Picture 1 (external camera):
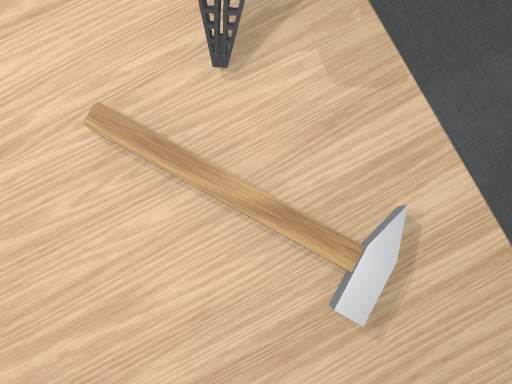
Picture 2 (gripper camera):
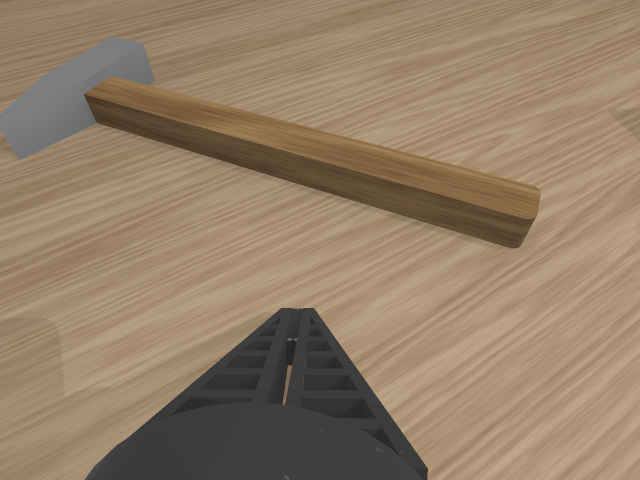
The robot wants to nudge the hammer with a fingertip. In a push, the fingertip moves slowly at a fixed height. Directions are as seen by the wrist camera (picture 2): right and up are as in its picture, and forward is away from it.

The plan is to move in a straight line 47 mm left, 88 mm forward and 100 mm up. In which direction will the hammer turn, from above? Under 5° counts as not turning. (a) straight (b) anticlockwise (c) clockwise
b
